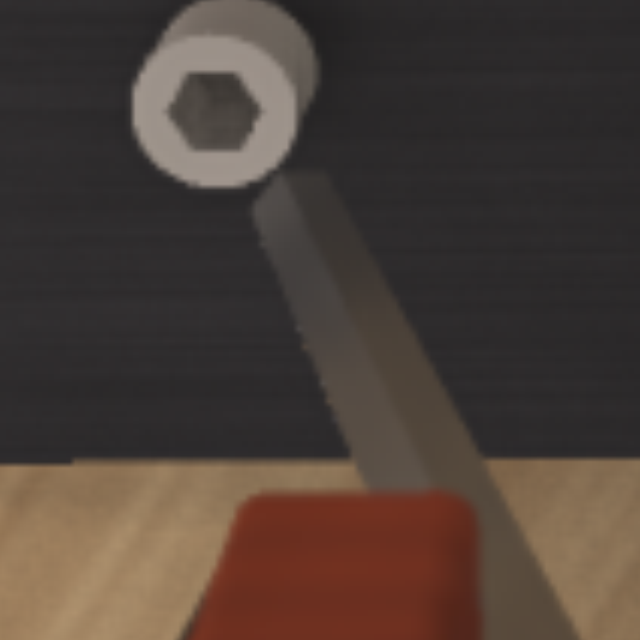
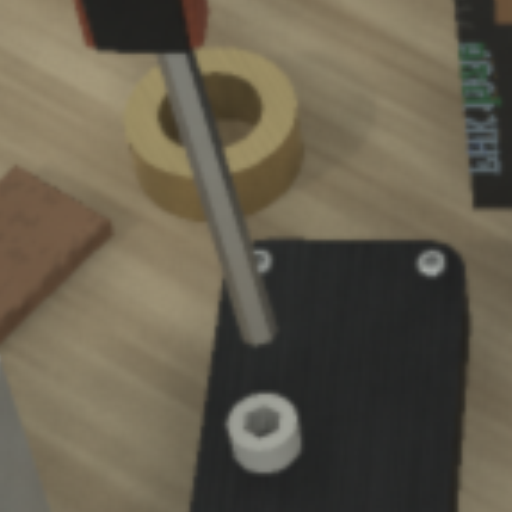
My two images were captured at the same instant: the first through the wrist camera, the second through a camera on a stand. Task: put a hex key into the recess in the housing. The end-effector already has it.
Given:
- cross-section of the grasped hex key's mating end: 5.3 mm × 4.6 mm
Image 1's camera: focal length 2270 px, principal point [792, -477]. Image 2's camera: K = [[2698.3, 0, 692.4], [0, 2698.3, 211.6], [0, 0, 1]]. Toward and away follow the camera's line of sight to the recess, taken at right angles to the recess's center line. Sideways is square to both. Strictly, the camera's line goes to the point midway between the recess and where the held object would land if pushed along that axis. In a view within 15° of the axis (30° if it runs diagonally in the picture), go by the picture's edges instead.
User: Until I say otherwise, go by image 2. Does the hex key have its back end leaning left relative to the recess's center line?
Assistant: Yes

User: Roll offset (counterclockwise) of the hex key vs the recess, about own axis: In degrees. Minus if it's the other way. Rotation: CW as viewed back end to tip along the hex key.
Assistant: -12

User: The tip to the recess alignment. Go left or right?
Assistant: Left

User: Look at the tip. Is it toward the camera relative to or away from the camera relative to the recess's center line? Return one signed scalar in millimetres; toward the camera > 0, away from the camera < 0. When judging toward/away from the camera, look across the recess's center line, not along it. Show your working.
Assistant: Image 2: tip at [261, 337], recess at [262, 421]
Image 1: tip at [295, 210], recess at [214, 111]
Let g be the gap along the axis, d the offset away from image 2's camera, and s the offset to the right in image 2
s ≈ 2.4 mm
In image 2 it looks 12.4 mm out along the axis: 0.58 g + 0.82 d = 12.4
In image 1 it looks 2.9 mm out along the axis: 0.49 g - 0.61 d + 0.63 s = 2.9
Solving: g = 11.5 mm, d = 7.0 mm
Final answer: -7.0

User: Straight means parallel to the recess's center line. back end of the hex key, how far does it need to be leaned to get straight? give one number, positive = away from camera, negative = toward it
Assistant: -22°
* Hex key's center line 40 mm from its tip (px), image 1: [435, 502]
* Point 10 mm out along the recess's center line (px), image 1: [173, 190]
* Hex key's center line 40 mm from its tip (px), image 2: [191, 106]
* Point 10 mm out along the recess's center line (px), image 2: [254, 383]
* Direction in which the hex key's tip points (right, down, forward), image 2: [0.17, 0.85, 0.51]
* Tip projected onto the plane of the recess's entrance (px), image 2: [270, 381]
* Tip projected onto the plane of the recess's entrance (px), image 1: [333, 117]

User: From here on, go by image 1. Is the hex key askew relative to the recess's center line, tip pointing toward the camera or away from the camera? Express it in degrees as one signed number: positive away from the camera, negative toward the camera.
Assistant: 18

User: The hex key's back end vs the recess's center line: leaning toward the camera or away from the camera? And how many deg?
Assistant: Toward, 18 deg
